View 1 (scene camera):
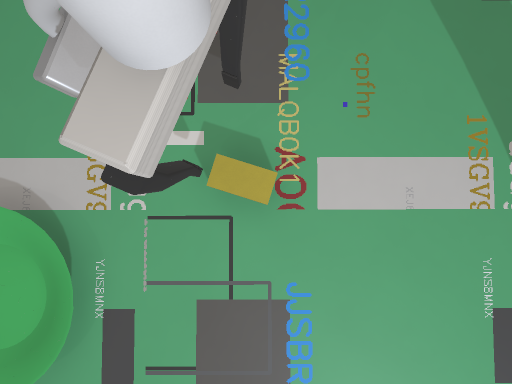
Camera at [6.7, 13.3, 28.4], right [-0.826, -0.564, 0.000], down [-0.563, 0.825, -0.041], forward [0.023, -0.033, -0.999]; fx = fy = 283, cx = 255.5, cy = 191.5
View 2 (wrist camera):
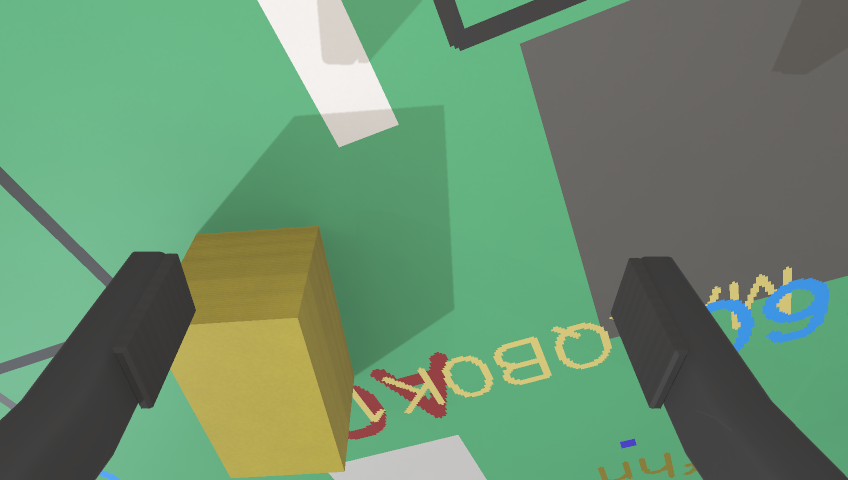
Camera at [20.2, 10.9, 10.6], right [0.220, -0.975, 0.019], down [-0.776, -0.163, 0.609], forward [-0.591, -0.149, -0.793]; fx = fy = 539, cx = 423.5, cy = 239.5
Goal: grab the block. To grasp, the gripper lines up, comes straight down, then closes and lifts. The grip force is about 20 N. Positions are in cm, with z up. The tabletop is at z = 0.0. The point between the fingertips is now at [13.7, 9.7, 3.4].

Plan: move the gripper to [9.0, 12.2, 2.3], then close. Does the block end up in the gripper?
Yes

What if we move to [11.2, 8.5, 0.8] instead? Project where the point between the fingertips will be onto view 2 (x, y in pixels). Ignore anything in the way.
[432, 294]

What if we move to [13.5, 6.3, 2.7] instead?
[565, 294]

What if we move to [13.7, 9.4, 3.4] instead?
[419, 285]

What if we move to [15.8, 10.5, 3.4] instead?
[378, 178]

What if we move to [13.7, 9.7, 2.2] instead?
[406, 243]
